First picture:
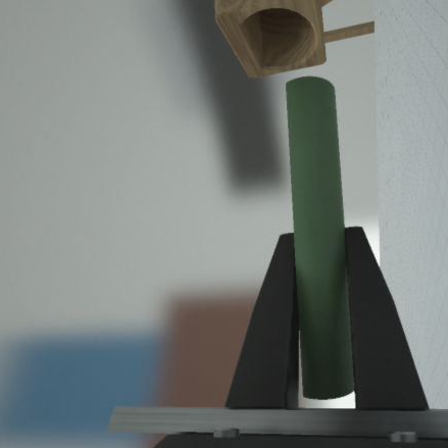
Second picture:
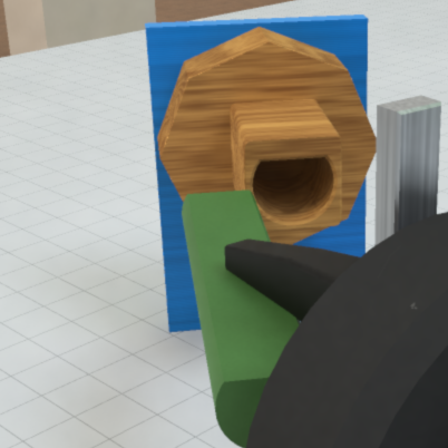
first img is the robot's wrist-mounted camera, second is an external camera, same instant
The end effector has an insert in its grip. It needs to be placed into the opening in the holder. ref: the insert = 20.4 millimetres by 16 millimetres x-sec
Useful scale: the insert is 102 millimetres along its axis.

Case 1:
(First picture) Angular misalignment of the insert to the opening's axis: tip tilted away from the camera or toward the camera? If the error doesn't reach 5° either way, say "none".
none

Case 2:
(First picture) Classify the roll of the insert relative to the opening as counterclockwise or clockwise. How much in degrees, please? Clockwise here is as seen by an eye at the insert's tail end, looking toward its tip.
0°

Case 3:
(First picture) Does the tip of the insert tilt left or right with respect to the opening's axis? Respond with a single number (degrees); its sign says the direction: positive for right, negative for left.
1

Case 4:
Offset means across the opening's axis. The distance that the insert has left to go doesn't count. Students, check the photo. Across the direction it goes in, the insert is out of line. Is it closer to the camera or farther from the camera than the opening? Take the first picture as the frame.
Farther

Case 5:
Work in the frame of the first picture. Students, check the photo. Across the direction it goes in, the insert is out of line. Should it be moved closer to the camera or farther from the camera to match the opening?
Closer
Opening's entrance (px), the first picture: [276, 43]
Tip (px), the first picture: [306, 94]
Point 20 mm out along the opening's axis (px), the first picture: [281, 107]
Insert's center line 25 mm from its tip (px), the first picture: [311, 161]
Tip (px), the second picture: [219, 212]
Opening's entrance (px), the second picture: [293, 184]
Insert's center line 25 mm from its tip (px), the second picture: [229, 246]
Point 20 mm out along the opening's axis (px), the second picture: [306, 210]
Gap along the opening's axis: 4.4 mm
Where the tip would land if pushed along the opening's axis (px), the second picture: [218, 206]
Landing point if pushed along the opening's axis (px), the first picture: [305, 82]
